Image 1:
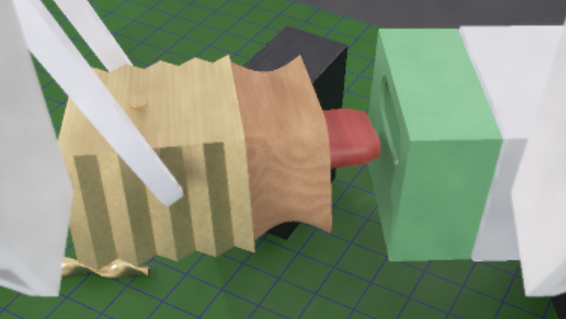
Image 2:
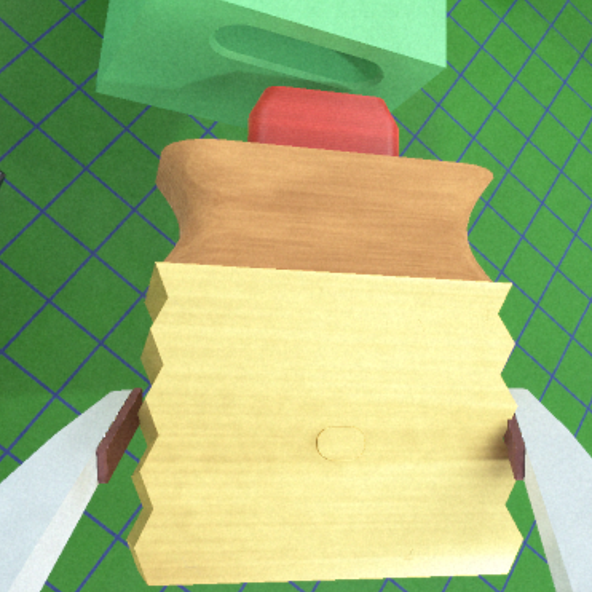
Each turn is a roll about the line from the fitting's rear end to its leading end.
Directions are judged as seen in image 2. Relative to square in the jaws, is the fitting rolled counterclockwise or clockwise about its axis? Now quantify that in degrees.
clockwise, 15.6°
